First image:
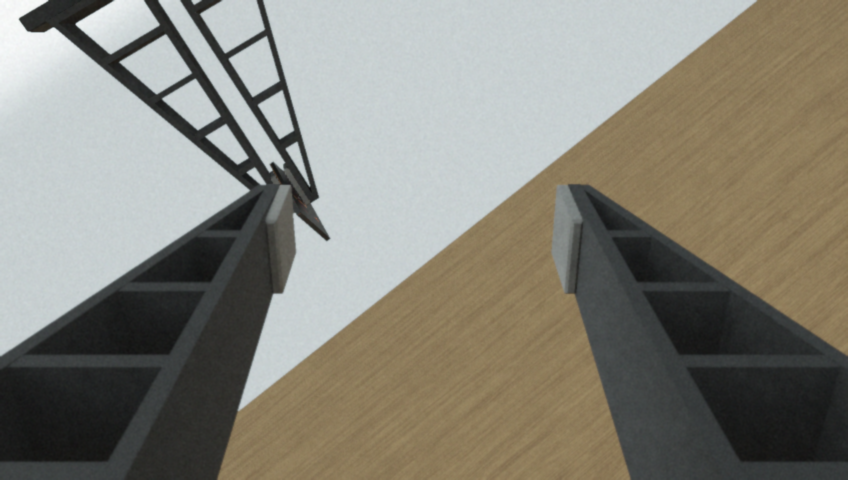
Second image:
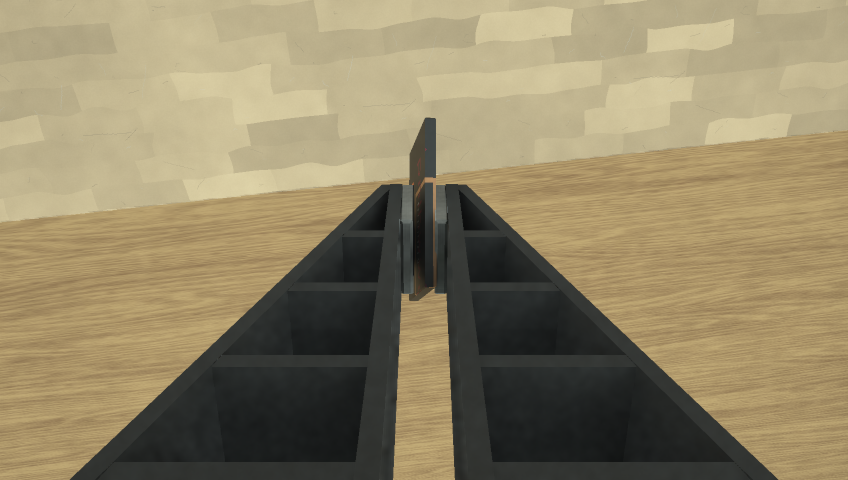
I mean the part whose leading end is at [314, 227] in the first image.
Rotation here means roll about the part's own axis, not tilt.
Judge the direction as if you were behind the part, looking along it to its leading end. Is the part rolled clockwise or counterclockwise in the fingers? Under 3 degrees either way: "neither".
Clockwise
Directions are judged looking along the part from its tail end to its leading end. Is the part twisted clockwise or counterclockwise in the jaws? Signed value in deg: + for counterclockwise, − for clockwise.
-8
